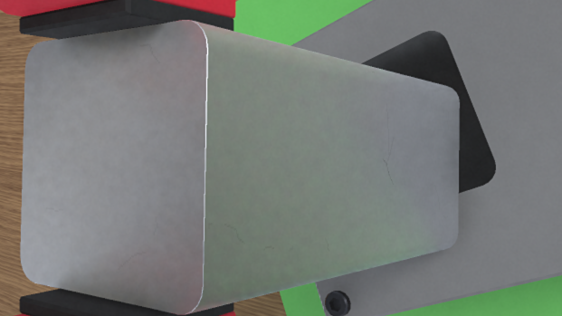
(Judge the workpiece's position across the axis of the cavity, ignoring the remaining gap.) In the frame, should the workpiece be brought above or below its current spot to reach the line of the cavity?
Above
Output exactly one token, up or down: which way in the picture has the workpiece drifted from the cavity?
down
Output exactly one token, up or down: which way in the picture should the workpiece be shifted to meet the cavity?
up
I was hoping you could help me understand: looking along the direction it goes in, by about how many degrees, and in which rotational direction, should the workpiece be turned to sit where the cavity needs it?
21° counterclockwise
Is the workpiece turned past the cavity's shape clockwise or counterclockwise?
clockwise
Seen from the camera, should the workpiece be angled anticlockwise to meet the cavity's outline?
Yes
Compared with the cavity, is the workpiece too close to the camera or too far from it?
Too far
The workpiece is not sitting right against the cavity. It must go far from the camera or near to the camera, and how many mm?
Near to the camera, by 2.4 mm.
